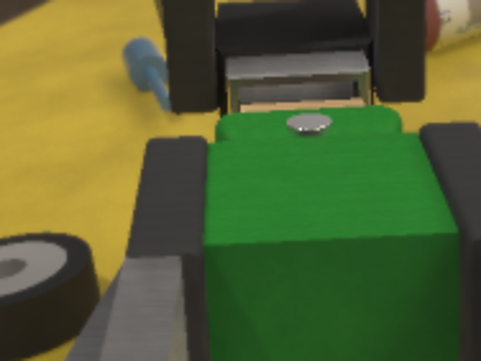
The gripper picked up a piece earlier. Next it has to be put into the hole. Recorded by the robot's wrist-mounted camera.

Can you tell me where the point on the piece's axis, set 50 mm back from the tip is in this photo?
[331, 299]

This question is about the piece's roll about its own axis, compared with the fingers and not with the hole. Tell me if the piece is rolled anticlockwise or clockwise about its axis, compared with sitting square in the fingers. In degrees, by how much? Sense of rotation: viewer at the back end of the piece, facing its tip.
0°

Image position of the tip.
[302, 120]

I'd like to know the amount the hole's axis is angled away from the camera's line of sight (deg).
19°

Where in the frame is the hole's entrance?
[299, 104]

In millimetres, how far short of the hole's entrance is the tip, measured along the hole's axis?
6.6 mm

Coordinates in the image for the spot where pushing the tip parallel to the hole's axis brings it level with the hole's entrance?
[299, 104]

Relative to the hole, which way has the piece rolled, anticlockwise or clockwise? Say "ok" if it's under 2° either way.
ok

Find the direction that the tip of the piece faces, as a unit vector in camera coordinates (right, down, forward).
[-0.01, -0.27, 0.96]

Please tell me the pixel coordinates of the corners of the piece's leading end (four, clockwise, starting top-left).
[243, 104], [359, 98], [360, 136], [245, 142]

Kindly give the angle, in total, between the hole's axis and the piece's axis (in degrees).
0°
